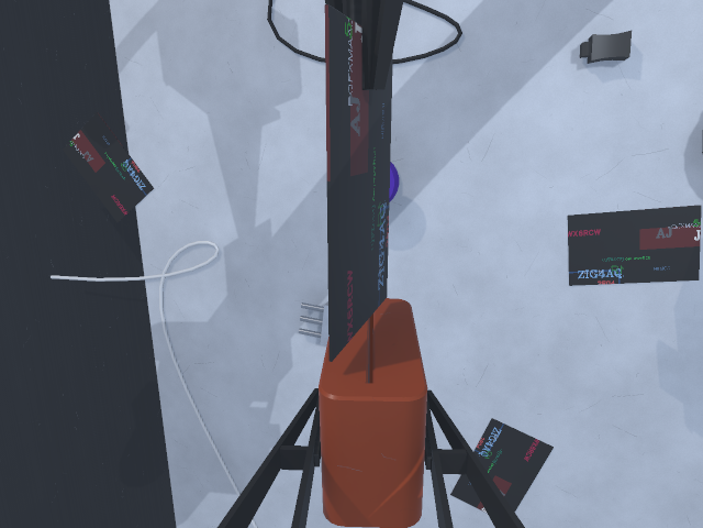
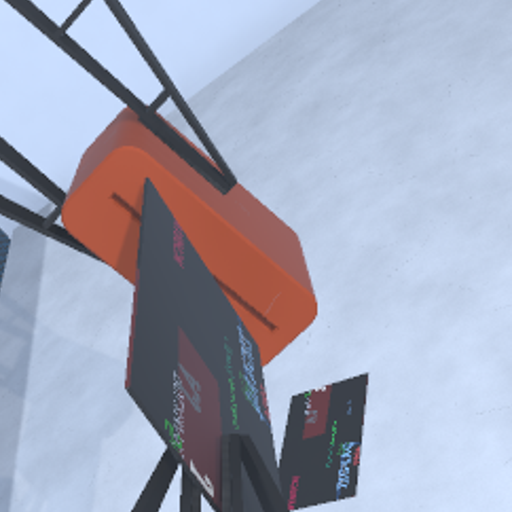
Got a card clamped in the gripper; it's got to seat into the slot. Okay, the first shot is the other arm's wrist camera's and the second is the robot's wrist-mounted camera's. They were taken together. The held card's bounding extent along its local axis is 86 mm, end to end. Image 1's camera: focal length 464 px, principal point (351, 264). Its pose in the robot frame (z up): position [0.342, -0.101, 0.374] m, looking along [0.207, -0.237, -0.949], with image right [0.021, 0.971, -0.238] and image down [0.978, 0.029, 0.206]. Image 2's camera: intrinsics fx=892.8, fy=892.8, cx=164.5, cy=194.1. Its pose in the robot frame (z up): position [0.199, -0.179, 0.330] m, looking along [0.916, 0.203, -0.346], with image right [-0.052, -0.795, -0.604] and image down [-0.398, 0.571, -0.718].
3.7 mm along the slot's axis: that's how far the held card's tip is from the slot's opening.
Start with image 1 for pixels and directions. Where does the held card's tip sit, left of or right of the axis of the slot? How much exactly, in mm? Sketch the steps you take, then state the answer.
Leading end at (362, 324), slot at (371, 335)
Gap along the axis ≈ 3.7 mm
Pushed straight in, it lands at (362, 335)
Its miss has a component of 8.3 px left
Scale that way ≈ 3.1 px/mm
Offset = 8.3 / 3.1 = 2.7 mm
So: left, 2.7 mm
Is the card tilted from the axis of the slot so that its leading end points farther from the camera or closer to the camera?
closer
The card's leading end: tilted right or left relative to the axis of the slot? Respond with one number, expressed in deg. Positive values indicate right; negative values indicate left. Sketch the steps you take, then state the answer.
Leading end at (362, 324)
50 mm back along its center line: (364, 165)
If it were straight, that would be at (362, 165)
The difference has a component of 1.9 px right
At about 3.45 px/mm, that's 1.9 / 3.45 = 0.6 mm
Its rear end leans asin(0.6 / 50) = 1° that way, so its leading end points left
So: -1
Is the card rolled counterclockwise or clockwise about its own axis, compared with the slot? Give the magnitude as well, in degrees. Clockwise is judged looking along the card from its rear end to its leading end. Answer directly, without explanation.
clockwise, 17°
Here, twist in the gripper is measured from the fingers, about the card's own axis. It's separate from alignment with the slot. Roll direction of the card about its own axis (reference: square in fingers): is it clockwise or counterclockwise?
counterclockwise
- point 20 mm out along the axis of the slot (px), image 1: (371, 277)
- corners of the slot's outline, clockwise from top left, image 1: (369, 304), (373, 304), (373, 380), (367, 379)
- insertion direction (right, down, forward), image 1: [0.01, 0.95, 0.30]
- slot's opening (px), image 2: (195, 265)
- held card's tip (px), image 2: (204, 265)
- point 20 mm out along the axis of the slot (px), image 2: (195, 302)
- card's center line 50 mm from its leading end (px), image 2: (210, 381)
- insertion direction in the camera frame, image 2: [0.03, -0.35, 0.94]
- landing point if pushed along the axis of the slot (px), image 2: (203, 259)
